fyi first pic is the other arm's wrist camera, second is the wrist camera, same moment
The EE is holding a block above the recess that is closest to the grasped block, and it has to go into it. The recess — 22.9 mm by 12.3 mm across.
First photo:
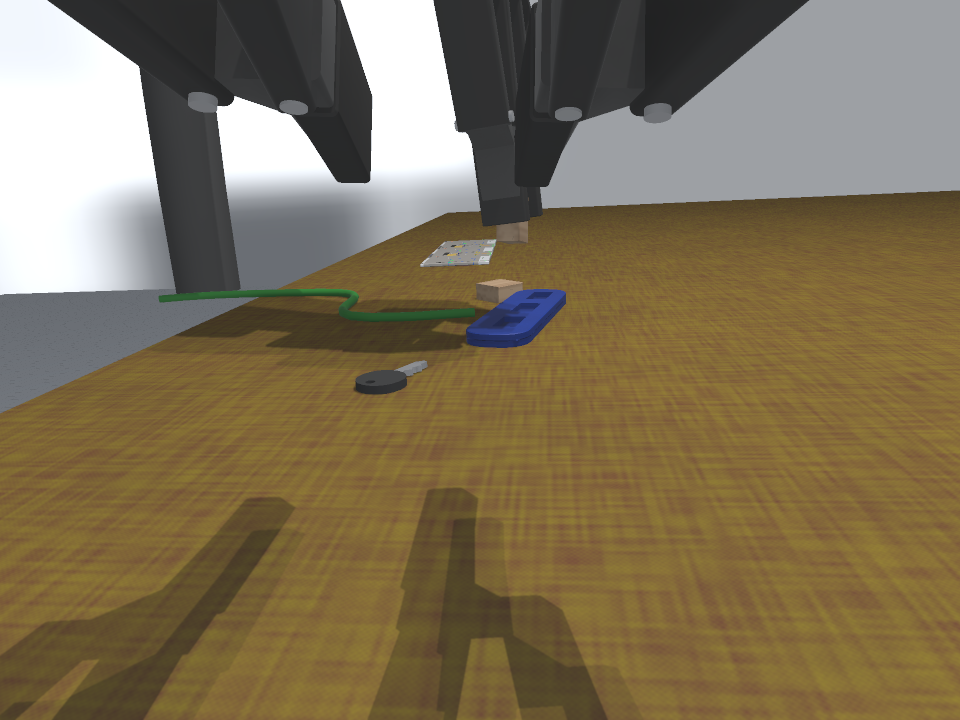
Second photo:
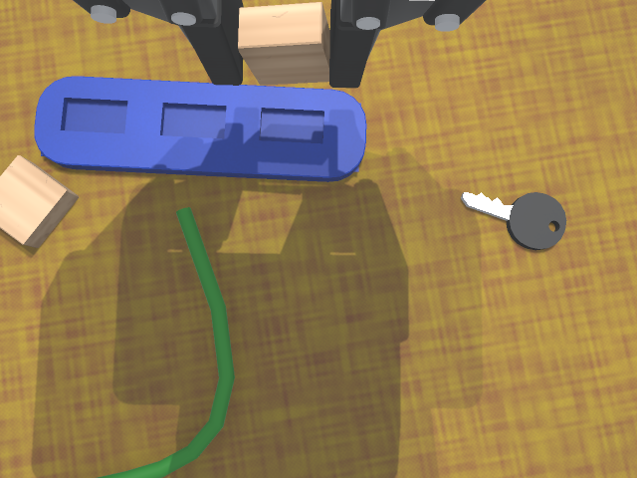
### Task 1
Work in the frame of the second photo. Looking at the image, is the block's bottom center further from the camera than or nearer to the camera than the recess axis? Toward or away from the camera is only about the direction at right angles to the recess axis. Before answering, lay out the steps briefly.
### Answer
The second photo: bottom at [297, 66], recess at [292, 125]
The first photo: bottom at [512, 242], recess at [509, 321]
Let g be the gap along the axis, d the offset away from the second photo's camera, and s the offset to the right in the second photo
s ≈ 2.6 mm
In the second photo it looks 16.7 mm out along the axis: 0.33 g + 0.94 d - 0.02 s = 16.7
In the first photo it looks 39.3 mm out along the axis: 0.97 g - 0.04 d - 0.22 s = 39.3
Solving: g = 41.2 mm, d = 3.3 mm
Answer: further
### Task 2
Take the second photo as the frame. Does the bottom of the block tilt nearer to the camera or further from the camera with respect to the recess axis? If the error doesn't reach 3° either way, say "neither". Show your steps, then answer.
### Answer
If it were straight, the block would be seen about 25° from end-on
It's seen about 27° from end-on
Its tail end leans 27 - 25 = 2° further from the camera, so its bottom points nearer to the camera
Answer: neither
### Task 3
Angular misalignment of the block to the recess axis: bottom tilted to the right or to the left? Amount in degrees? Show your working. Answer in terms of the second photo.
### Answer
Bottom at [297, 66]
20 mm back along its center line: [282, 31]
If it were straight, that would be at [295, 31]
The difference has a component of 13.8 px to the left
At about 3.94 px/mm, that's 13.8 / 3.94 = 3.5 mm
Its tail end leans asin(3.5 / 20) = 10° that way, so its bottom points to the right
Answer: right, 10°
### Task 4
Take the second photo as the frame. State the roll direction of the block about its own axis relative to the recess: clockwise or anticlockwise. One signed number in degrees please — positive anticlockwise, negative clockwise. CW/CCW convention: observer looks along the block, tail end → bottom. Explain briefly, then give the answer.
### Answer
Across its bottom, its midline runs from [260, 68] to [333, 64]
Matched to the recess, that would run from [261, 66] to [333, 65]
So it's rolled about 2° anticlockwise
Answer: 2
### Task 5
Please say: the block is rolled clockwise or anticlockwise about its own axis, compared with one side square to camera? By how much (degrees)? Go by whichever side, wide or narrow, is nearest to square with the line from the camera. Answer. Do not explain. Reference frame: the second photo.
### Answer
clockwise, 23°
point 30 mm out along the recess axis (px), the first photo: [507, 264]
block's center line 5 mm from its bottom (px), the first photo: [512, 232]
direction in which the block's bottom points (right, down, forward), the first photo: [0.00, 0.99, 0.12]
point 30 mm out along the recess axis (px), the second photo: [289, 93]
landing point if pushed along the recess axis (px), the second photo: [298, 115]
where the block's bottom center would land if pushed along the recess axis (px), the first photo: [515, 322]
